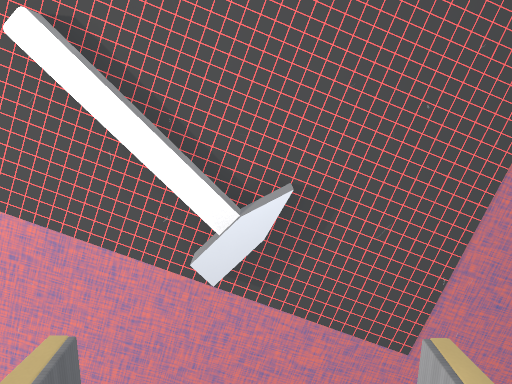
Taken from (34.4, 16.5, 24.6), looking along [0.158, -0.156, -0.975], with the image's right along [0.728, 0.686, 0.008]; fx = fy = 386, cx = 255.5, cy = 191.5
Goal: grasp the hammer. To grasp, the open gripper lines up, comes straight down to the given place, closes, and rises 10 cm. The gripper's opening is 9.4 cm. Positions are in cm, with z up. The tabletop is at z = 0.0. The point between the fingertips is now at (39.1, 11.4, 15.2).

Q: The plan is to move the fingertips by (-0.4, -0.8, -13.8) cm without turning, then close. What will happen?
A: It's held firmly, and lifts cleanly.

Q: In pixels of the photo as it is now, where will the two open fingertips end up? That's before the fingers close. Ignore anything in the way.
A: (162, 221) and (312, 222)

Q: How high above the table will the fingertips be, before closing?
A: 1.4 cm

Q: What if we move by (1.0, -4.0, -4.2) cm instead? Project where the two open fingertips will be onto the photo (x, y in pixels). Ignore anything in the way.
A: (85, 371) and (318, 372)

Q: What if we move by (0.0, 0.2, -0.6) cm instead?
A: (93, 340) and (415, 342)
